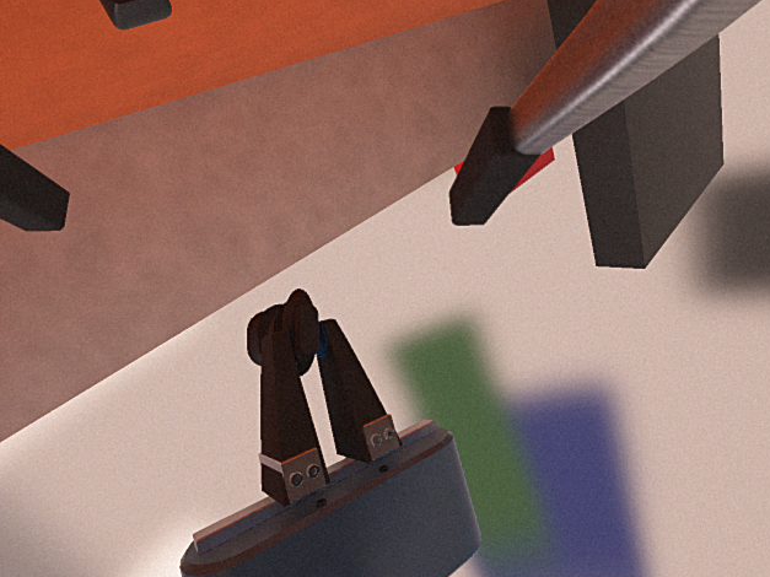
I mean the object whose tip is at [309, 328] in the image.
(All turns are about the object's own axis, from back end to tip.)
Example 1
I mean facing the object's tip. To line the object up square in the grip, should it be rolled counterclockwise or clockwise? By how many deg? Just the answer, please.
Counterclockwise, 12°
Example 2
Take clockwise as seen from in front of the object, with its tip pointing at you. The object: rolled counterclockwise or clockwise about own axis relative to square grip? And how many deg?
Clockwise, 12°
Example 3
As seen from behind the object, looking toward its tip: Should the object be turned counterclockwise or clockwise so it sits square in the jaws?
Clockwise
